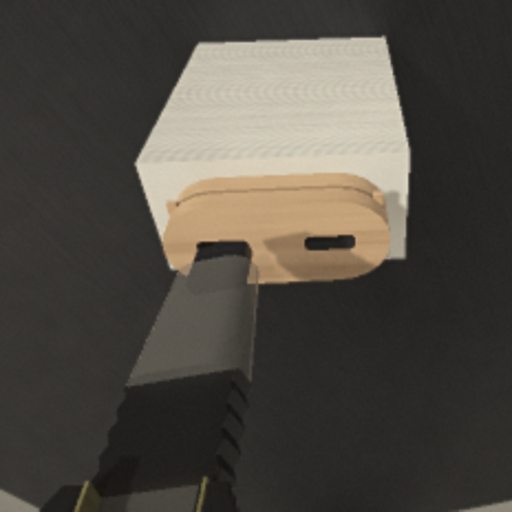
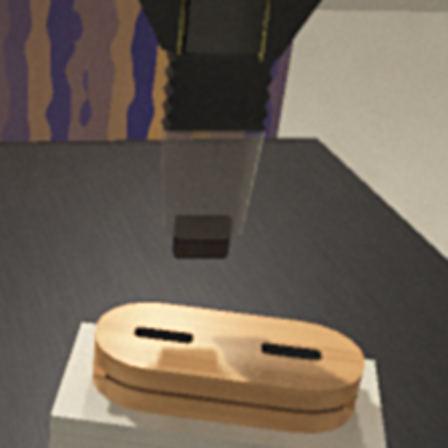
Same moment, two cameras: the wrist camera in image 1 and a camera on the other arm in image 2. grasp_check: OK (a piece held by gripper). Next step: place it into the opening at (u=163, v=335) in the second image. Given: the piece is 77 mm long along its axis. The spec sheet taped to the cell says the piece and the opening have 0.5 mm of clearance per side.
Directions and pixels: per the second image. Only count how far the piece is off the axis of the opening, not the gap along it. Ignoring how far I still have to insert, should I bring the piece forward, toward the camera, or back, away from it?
I should bring it forward.

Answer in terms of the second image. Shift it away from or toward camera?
Toward

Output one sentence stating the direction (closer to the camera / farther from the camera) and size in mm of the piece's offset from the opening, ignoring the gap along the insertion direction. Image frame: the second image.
The piece is 17.0 mm farther from the camera.

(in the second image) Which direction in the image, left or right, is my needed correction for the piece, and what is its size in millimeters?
Left, 6.9 mm

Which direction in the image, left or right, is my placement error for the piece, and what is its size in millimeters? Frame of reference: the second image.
Right, 6.9 mm

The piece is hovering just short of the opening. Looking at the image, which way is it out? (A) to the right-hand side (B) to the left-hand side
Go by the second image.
A

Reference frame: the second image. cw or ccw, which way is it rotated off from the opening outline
ccw

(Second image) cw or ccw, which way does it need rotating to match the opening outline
cw

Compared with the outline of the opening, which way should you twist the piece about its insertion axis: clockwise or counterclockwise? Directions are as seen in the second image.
Twist it clockwise.

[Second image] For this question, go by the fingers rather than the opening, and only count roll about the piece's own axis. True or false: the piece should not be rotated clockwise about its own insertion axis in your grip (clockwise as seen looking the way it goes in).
False

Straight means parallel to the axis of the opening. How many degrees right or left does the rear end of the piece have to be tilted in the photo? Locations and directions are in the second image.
2° right.

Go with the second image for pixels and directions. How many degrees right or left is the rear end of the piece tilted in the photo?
2° left.
